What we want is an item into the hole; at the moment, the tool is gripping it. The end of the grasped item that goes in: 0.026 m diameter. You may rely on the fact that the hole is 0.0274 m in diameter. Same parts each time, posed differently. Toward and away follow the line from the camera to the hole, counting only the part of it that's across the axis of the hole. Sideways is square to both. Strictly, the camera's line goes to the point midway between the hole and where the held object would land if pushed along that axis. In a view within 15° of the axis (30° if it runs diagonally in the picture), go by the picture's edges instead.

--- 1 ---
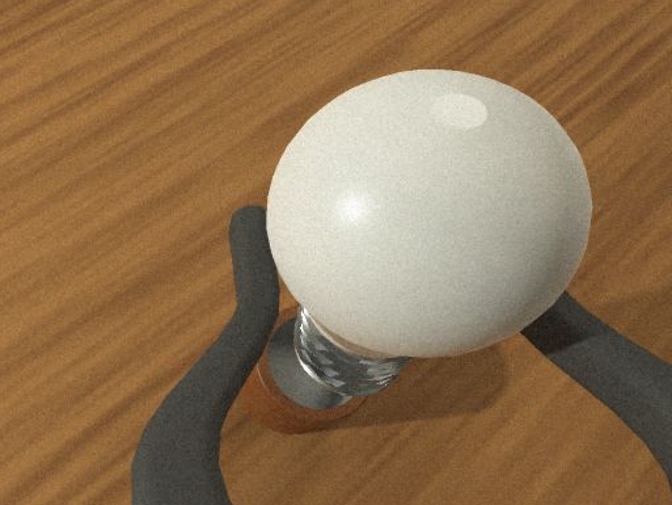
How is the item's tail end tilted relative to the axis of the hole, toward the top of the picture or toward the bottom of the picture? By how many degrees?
up, 8 deg
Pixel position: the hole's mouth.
(314, 360)

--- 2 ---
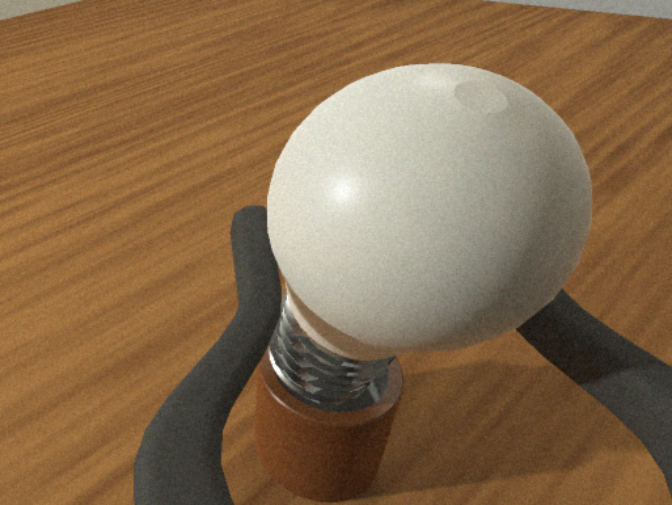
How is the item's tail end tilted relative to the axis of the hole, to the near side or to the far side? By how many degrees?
near side, 14 deg
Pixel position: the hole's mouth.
(328, 364)

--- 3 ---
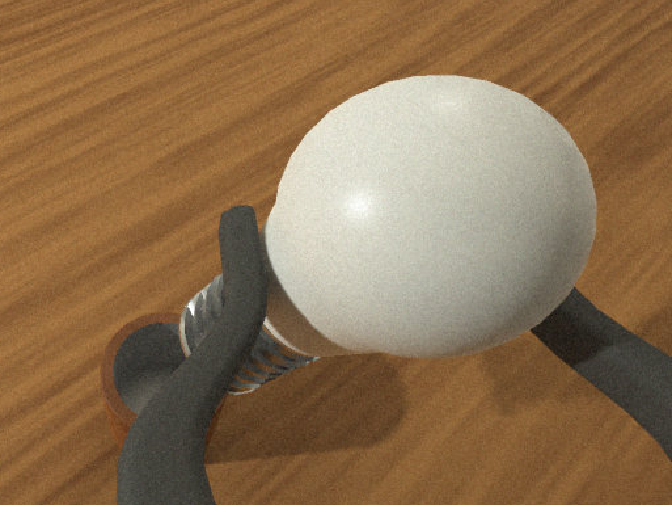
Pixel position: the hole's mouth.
(165, 369)

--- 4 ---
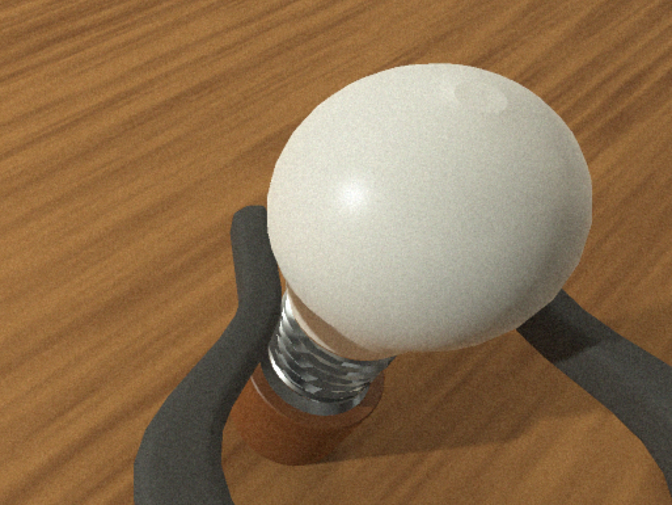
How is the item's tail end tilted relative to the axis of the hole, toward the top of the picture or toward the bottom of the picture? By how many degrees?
0 deg
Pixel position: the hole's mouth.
(314, 360)

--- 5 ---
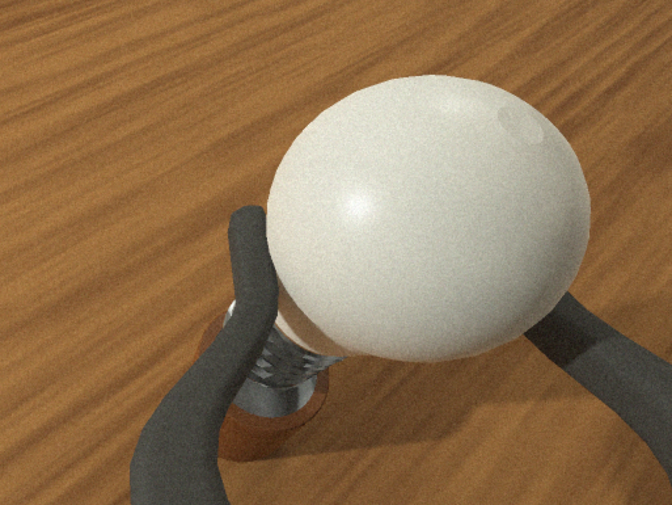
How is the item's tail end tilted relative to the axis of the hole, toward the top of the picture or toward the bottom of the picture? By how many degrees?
down, 3 deg
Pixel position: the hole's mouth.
(263, 363)

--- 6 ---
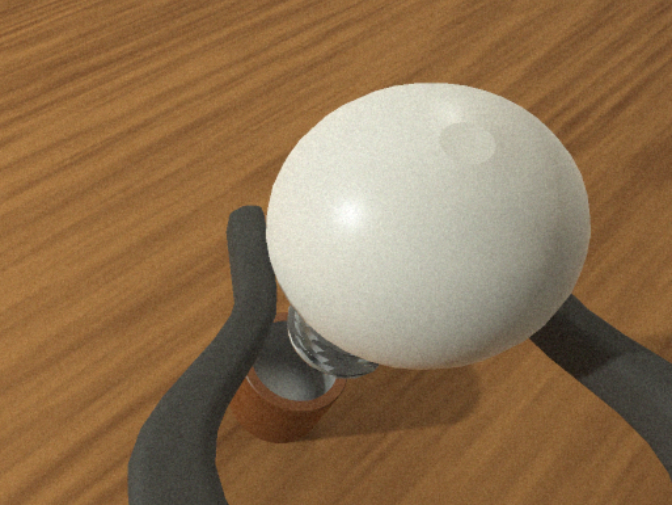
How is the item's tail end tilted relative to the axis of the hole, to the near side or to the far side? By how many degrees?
near side, 12 deg
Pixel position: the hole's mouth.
(293, 358)

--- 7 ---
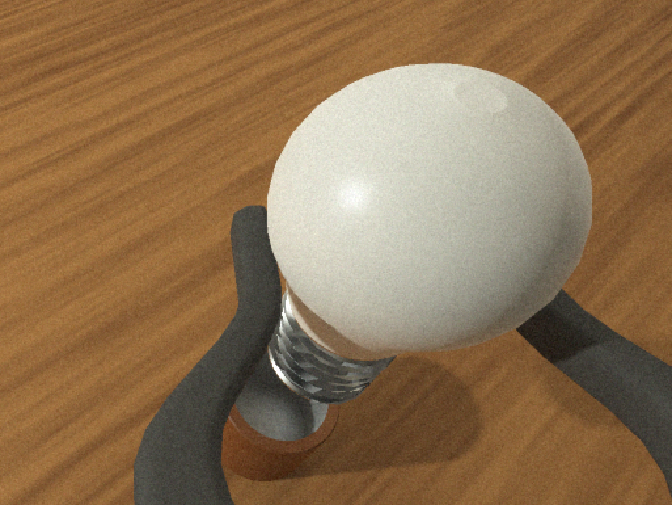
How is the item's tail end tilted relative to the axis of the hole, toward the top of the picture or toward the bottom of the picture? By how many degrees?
0 deg
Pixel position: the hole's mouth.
(279, 391)

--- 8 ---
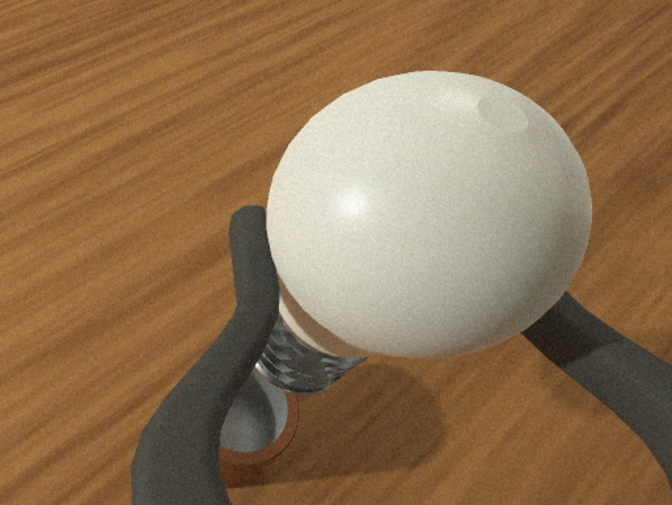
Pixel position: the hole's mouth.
(239, 402)
